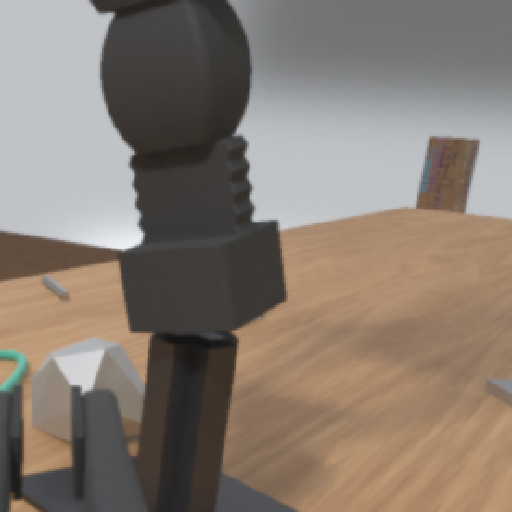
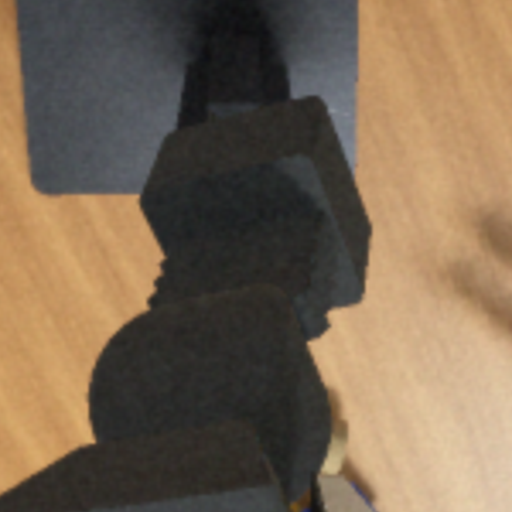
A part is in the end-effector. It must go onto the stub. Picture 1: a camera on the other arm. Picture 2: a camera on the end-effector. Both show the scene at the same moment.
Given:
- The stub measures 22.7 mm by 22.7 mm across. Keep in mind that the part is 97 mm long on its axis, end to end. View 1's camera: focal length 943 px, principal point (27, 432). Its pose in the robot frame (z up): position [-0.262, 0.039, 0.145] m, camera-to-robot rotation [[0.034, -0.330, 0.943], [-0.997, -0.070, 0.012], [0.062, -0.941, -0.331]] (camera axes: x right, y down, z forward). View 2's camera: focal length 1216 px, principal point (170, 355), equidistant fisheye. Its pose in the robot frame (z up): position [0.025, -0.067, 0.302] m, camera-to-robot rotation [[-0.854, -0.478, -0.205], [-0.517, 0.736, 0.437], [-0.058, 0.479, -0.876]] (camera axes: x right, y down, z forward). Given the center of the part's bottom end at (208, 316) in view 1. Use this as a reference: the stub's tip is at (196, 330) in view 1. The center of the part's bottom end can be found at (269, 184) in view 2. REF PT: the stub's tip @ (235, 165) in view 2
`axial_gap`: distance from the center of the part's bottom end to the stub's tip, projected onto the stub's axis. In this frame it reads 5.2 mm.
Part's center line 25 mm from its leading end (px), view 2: (248, 264)
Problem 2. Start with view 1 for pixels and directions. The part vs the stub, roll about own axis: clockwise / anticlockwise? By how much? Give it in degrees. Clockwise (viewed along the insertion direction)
Anticlockwise, 19.3°
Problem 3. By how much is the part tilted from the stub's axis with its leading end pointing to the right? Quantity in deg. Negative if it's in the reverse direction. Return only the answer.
14.5
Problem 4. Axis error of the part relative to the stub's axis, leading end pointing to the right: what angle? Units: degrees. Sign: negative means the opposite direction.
14.5
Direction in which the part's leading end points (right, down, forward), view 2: [0.20, -0.64, 0.74]
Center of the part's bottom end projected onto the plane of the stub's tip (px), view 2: (268, 174)
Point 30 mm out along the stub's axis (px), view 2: (233, 227)
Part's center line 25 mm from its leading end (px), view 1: (195, 219)
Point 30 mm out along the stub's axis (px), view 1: (210, 215)
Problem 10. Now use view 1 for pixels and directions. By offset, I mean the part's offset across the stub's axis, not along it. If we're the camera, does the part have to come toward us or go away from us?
away from us
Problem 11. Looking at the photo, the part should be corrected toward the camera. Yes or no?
No
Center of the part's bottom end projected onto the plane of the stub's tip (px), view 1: (205, 336)
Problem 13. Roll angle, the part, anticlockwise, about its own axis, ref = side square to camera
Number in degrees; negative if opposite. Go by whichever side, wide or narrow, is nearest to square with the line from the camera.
-30.7
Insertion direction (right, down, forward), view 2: [0.06, -0.48, 0.88]
